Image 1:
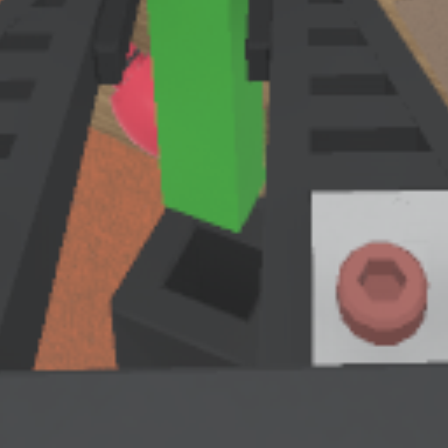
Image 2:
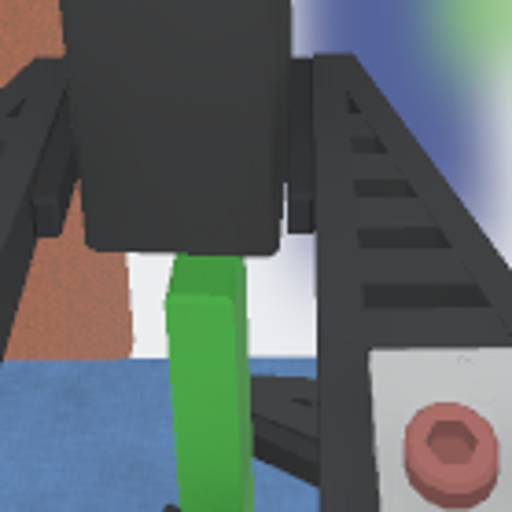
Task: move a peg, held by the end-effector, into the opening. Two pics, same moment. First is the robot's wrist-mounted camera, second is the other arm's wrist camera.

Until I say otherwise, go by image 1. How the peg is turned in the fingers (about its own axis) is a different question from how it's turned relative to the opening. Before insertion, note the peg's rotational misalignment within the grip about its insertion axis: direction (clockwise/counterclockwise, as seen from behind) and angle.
Clockwise, 23°
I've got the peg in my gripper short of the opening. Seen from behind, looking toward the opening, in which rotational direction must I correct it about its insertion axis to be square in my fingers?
Counter-clockwise
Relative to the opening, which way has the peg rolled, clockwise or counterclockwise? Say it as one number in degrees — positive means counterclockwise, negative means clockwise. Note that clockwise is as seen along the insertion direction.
0
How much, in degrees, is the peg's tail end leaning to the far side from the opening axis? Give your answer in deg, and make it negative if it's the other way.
0
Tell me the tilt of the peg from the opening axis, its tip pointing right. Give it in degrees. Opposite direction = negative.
0
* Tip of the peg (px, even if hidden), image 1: [215, 197]
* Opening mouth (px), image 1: [220, 267]
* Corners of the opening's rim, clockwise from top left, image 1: [197, 222], [276, 252], [246, 316], [163, 282]
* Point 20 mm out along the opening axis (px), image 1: [214, 147]
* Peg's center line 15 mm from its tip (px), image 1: [210, 101]
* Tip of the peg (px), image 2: [205, 261]
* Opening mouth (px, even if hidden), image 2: [197, 175]
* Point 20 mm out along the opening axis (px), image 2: [205, 311]
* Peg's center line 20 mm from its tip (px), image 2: [212, 387]
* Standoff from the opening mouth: 1.24 cm
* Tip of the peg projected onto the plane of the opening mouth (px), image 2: [201, 175]
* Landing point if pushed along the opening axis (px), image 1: [218, 269]
